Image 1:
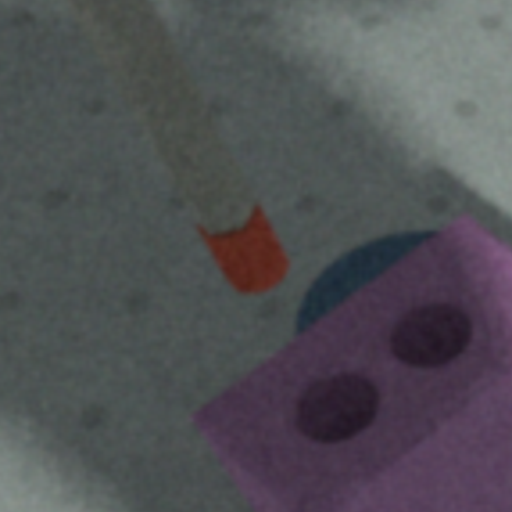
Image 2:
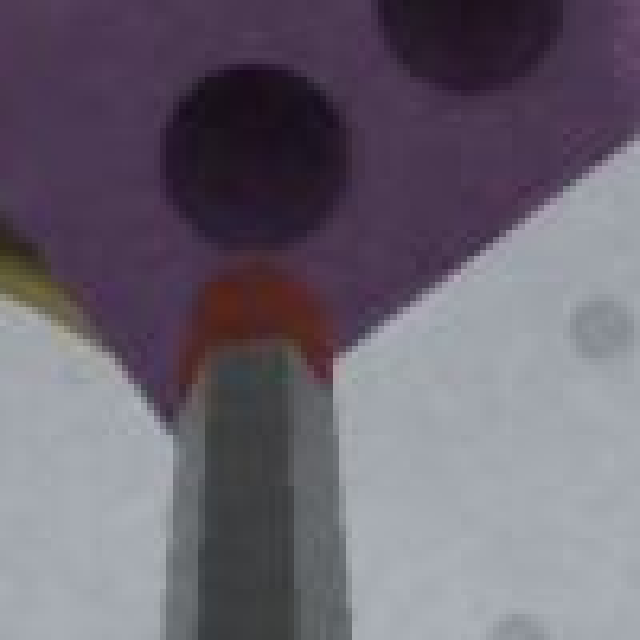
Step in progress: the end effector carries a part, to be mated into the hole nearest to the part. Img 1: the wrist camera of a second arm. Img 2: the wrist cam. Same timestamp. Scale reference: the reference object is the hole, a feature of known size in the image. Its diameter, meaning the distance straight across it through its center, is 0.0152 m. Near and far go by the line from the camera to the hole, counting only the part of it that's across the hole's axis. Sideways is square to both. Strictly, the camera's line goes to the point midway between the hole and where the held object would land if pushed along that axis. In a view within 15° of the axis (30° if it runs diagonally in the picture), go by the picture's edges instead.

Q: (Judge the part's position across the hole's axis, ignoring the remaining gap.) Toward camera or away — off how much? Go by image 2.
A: 1 mm away from the camera.
